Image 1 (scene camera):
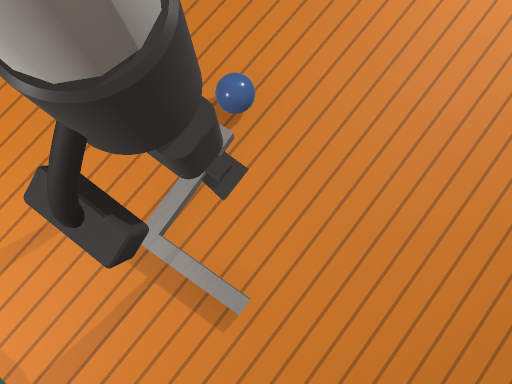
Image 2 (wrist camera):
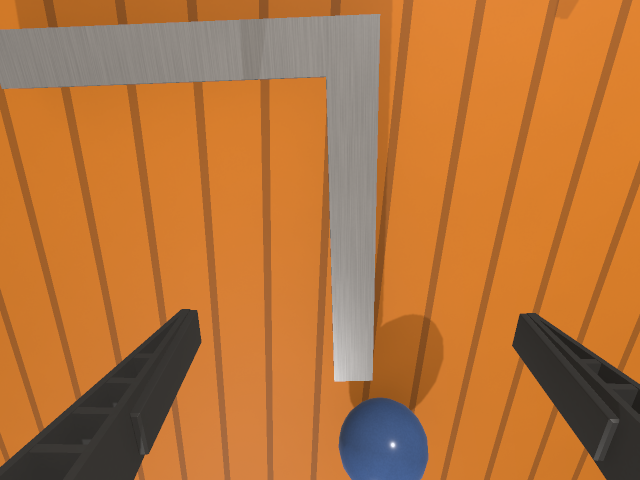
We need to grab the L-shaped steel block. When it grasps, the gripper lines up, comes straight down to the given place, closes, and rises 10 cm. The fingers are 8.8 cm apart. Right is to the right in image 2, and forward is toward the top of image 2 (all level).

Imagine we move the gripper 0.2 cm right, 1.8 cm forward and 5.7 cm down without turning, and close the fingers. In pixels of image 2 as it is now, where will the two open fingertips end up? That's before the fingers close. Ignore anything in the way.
(243, 205) and (463, 207)

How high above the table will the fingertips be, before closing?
0.6 cm

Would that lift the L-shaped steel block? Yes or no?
Yes

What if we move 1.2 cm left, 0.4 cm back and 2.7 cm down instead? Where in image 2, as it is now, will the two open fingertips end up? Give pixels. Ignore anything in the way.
(191, 289) and (444, 292)
